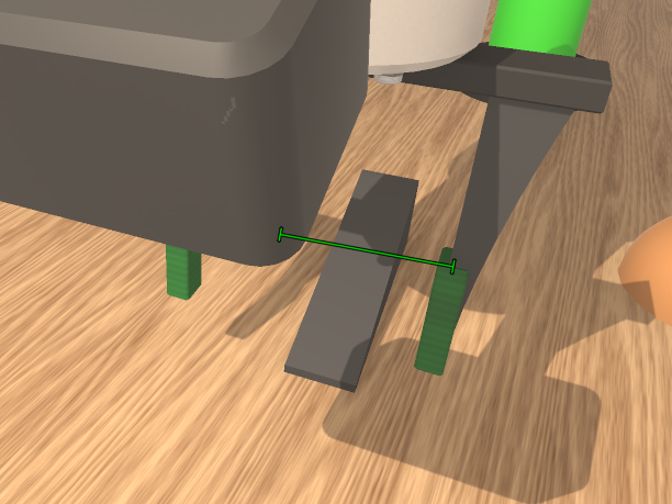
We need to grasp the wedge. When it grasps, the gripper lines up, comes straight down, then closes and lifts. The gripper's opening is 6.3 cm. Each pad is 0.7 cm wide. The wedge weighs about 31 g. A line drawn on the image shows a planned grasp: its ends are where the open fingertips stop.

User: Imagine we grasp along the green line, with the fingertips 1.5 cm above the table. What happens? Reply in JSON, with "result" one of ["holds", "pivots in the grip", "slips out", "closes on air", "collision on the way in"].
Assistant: {"result": "holds"}
